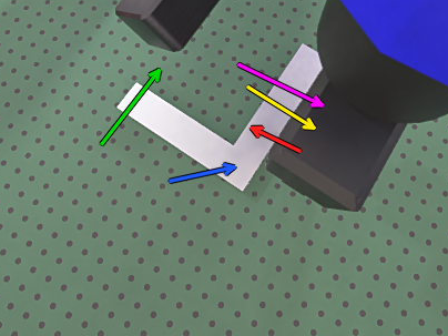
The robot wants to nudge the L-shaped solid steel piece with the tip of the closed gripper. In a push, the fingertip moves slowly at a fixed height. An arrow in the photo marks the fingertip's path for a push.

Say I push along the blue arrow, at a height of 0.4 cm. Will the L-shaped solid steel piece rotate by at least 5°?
Yes.
